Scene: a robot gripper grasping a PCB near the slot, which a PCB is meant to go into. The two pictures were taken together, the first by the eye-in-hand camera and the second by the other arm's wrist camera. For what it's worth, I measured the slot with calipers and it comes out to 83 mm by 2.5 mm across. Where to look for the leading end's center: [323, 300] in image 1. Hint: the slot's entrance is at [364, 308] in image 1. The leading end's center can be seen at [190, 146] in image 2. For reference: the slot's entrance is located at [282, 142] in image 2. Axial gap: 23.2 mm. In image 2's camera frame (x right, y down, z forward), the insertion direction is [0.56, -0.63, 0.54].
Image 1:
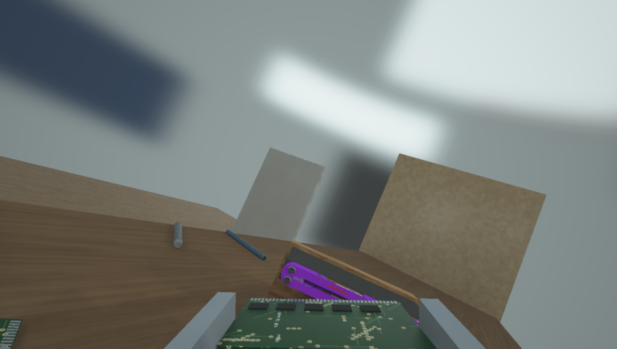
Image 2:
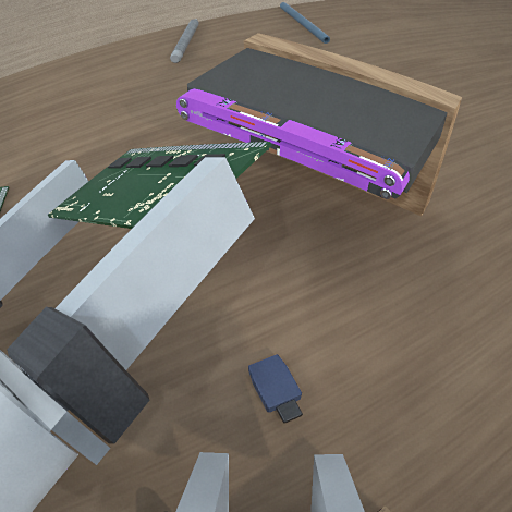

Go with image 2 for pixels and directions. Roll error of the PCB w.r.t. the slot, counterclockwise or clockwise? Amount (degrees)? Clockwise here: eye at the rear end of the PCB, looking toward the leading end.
Counterclockwise, 23°

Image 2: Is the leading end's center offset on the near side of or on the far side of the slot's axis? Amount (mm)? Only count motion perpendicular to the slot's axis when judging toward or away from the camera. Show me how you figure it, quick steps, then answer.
Image 2: leading end at [190, 146], slot at [282, 142]
Image 1: leading end at [323, 300], slot at [364, 308]
Let g be the gap along the axis, d the offset away from image 2's camera, and s the offset downward in image 2
s ≈ -22.8 mm
In image 2 it looks 27.7 mm out along the axis: 0.69 g + 0.72 d + 0.06 s = 27.7
In image 1 it looks -18.6 mm across the axis (right is positive): -1.0 d + 0.02 s = -18.6
Solving: g = 23.2 mm, d = 18.1 mm
=> Far side, 18.1 mm

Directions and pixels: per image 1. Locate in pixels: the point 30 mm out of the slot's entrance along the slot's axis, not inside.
[374, 330]

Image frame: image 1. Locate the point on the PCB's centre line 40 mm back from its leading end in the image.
[325, 335]

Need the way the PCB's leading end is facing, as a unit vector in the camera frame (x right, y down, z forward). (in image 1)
[0.03, 0.09, 1.00]

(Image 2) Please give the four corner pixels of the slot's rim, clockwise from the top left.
[203, 112], [373, 176], [372, 181], [204, 116]

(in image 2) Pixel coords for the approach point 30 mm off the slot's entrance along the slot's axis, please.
[240, 181]

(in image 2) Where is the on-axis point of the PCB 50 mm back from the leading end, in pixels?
[102, 219]

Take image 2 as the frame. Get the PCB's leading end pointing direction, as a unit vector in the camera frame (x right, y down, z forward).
[0.56, -0.64, 0.53]

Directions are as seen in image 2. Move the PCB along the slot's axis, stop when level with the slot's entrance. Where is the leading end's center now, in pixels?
[224, 120]

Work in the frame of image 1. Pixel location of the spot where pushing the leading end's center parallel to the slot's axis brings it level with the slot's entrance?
[322, 288]
